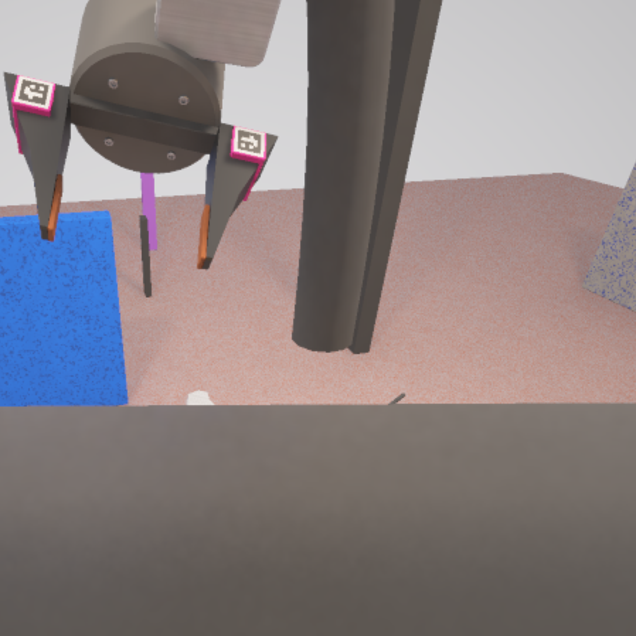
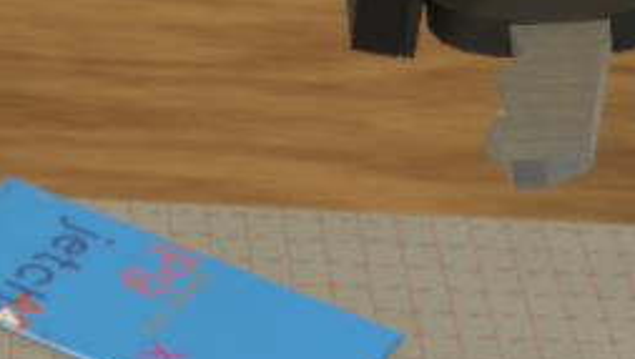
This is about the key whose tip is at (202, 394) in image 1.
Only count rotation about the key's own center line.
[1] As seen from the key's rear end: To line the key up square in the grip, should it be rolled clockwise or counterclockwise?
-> Counterclockwise
